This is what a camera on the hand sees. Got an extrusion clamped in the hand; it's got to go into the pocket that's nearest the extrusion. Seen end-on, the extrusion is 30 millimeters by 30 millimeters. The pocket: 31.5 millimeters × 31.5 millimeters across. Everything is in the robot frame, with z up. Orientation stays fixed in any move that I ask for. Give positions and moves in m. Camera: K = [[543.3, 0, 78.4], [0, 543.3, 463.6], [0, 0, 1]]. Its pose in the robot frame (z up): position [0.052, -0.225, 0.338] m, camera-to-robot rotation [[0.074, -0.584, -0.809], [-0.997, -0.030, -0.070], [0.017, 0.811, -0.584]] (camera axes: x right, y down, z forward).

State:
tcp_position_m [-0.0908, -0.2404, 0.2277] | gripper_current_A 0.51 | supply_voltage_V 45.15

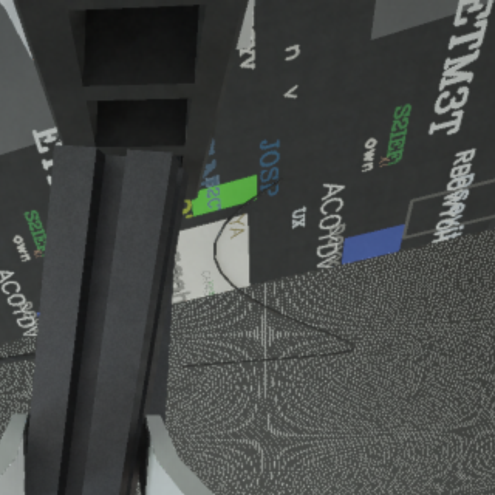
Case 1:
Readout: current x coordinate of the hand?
-0.0908 m
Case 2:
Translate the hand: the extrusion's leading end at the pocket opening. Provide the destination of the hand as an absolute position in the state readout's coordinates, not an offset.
[-0.0709, -0.2414, 0.2118]
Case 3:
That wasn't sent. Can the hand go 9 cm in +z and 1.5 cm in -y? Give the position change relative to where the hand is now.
[0.0000, -0.0150, 0.0900]
